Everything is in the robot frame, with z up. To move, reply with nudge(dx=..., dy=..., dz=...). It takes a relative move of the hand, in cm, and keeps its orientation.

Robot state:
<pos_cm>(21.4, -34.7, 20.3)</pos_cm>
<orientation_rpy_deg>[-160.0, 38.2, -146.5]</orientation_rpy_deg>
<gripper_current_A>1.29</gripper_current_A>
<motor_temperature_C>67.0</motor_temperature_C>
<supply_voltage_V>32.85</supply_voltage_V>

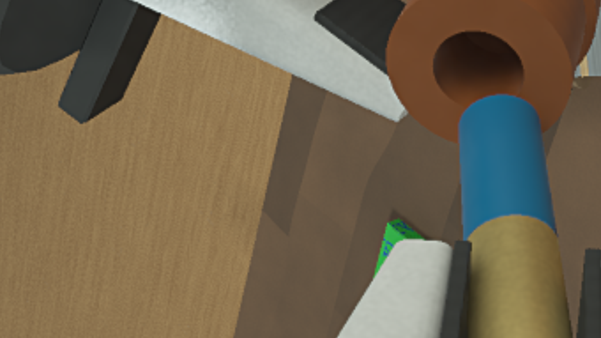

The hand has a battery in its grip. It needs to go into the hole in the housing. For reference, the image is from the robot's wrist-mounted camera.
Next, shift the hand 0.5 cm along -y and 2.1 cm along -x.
nudge(dx=-2.1, dy=-0.5, dz=0.0)
